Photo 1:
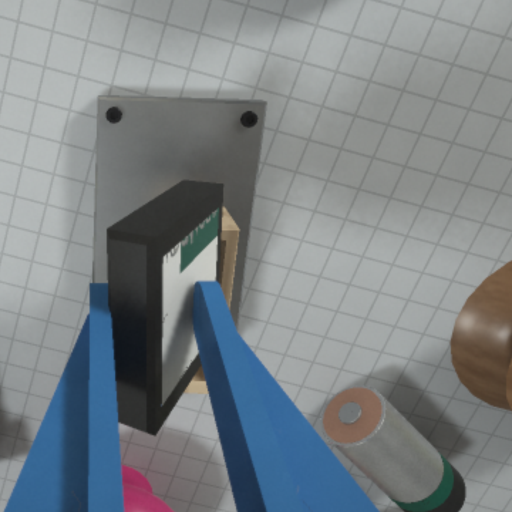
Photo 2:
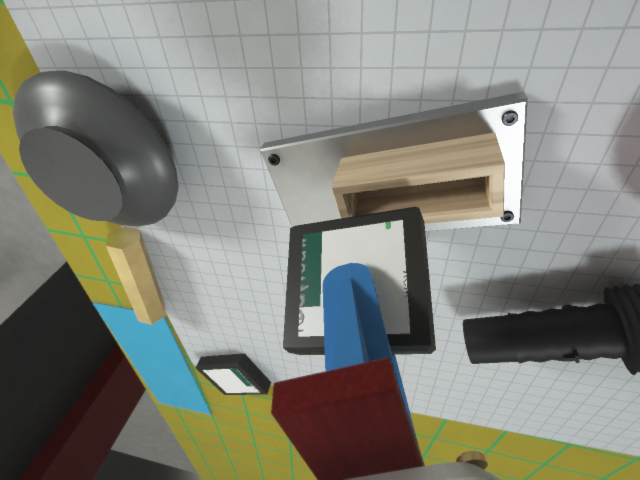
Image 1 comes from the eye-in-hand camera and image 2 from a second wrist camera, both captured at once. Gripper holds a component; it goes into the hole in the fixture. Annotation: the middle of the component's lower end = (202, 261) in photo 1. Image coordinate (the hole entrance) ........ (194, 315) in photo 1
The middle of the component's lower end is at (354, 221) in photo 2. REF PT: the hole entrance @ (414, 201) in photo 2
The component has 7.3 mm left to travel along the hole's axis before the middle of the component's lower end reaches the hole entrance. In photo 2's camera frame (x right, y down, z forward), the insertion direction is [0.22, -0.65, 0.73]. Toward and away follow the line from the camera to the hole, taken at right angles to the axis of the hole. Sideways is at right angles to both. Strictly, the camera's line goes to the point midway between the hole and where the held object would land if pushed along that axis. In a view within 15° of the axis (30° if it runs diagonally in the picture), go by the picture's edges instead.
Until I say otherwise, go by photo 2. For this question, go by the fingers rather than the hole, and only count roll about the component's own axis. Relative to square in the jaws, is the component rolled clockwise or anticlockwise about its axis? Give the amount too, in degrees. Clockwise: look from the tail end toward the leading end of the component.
1 degree anticlockwise

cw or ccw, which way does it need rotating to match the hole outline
cw

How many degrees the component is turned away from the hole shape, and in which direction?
3° counterclockwise

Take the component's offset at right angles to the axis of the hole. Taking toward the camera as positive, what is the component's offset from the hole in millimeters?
-6.8 mm

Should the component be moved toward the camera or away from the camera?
toward the camera

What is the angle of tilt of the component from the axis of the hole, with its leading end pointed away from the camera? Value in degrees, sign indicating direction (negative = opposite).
-27

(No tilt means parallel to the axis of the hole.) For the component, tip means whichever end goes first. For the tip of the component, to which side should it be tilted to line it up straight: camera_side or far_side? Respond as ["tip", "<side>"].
["tip", "far_side"]

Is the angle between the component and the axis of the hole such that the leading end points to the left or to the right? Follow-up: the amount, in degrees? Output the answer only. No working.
9 degrees left

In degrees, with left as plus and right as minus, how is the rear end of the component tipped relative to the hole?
-9°

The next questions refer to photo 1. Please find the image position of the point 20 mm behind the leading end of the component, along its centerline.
(176, 289)

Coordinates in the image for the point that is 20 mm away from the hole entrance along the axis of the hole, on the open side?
(205, 351)

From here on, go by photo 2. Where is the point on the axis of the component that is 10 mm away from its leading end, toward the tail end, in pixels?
(355, 246)

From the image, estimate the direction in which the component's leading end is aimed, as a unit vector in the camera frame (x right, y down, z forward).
[0.03, -0.93, 0.38]

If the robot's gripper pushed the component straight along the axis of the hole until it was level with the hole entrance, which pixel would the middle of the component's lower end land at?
(357, 209)

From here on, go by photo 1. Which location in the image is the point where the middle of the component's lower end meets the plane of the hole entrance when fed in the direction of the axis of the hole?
(198, 251)
